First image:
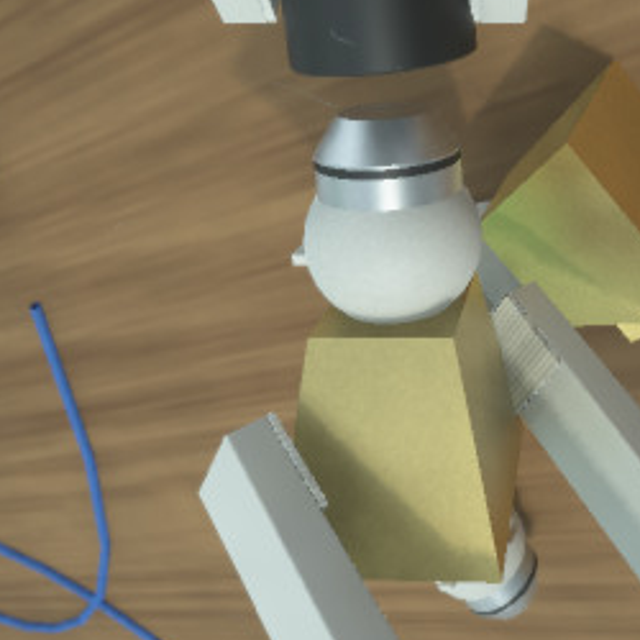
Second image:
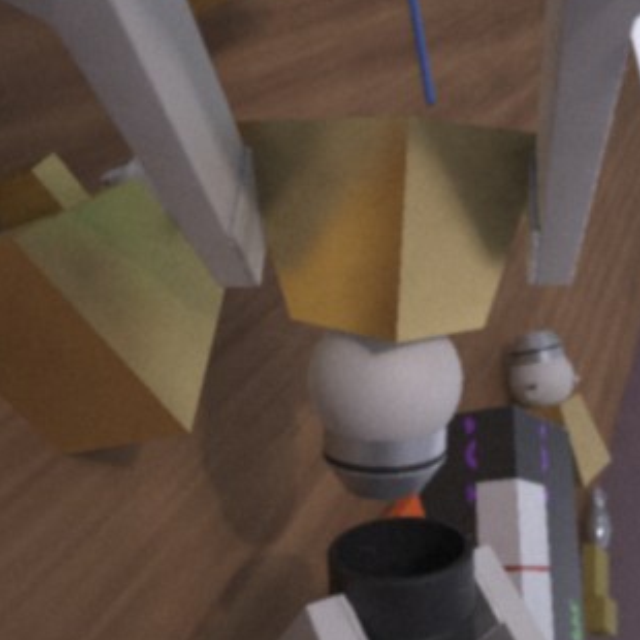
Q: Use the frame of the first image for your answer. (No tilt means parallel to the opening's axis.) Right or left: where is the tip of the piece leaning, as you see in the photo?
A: right
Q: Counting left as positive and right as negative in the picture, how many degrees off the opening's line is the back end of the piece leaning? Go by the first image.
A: 2°
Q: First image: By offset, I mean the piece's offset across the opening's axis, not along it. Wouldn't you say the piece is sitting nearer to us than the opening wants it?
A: No
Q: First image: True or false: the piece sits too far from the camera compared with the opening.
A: True
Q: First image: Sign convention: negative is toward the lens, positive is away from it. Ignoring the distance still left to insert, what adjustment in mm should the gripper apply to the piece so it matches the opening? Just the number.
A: -7.2
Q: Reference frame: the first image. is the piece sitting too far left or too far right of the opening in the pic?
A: too far left
